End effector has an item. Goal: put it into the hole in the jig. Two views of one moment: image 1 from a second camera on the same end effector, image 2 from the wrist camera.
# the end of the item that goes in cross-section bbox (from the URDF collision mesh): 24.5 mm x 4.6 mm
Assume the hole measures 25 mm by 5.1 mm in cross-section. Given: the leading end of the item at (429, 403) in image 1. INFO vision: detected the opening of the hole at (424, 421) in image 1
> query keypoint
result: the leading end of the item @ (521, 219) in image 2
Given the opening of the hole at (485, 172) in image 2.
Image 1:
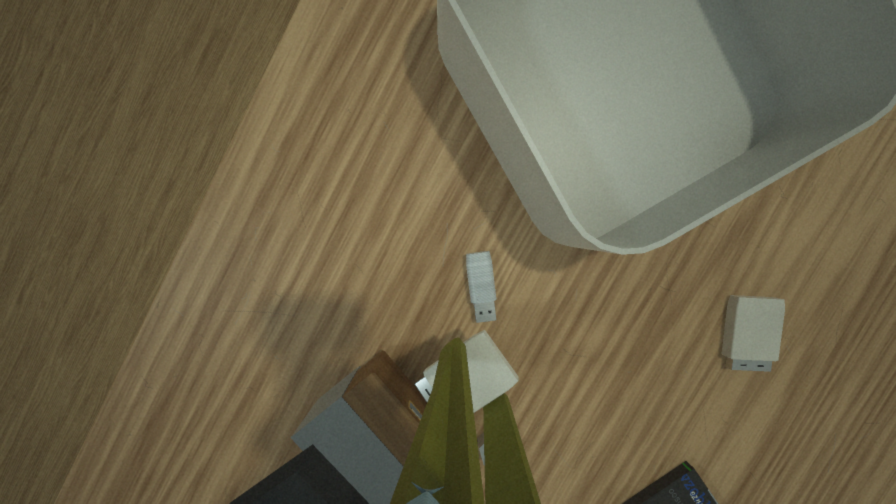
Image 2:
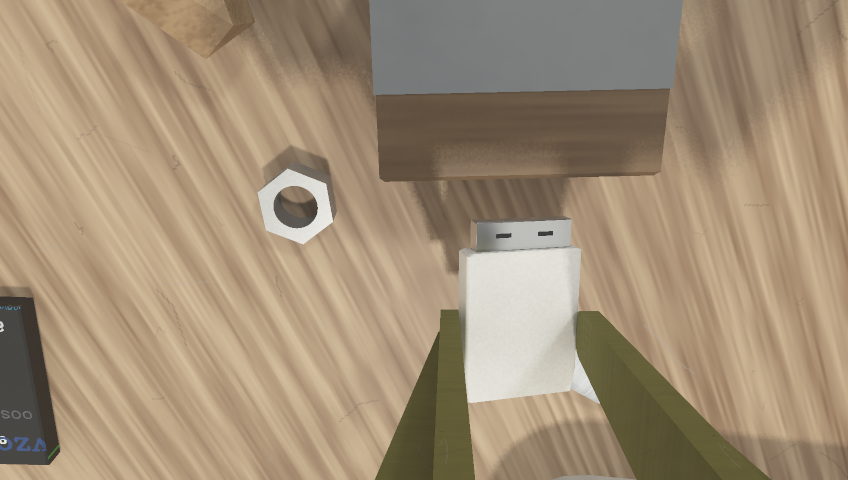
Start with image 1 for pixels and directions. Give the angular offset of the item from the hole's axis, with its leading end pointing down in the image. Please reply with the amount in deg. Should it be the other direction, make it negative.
-4

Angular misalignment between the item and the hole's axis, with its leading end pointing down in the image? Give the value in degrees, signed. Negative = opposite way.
-4

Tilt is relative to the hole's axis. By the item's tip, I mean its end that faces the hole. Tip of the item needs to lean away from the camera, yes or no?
No

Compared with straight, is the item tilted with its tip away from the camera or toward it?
It's tilted with its tip away from the camera.

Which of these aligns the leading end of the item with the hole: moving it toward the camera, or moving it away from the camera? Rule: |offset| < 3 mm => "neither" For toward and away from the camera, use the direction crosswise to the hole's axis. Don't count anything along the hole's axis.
away

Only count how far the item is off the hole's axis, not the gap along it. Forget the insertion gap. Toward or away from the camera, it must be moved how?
Away from the camera

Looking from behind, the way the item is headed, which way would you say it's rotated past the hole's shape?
Clockwise.

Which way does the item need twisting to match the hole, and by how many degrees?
Counterclockwise, 13°

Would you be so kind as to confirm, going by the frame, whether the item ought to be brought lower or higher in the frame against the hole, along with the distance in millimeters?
Lower, 5.8 mm

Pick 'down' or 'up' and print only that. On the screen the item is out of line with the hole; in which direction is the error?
up

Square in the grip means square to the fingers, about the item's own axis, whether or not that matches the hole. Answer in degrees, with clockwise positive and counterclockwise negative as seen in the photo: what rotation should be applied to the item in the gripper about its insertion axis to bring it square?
-16°

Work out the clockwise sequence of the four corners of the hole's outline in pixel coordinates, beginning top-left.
(410, 402), (439, 435), (439, 442), (409, 407)

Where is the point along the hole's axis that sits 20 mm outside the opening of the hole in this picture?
(454, 398)

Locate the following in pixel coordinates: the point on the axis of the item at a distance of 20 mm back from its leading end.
(460, 382)

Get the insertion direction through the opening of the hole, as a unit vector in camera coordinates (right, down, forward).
[-0.77, 0.63, 0.03]

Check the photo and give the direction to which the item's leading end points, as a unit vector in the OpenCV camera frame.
[-0.78, 0.60, 0.16]

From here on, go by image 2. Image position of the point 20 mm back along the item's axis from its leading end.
(518, 297)

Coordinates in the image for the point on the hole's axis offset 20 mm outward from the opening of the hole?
(483, 249)

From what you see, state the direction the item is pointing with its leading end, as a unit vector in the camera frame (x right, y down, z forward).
[0.00, -0.98, -0.21]

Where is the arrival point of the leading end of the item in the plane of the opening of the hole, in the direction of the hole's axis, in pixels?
(523, 176)

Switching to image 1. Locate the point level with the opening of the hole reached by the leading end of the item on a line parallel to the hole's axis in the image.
(414, 415)

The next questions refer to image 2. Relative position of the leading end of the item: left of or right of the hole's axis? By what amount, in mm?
right, 9.1 mm

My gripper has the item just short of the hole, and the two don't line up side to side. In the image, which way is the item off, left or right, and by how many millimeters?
Right, 9.1 mm
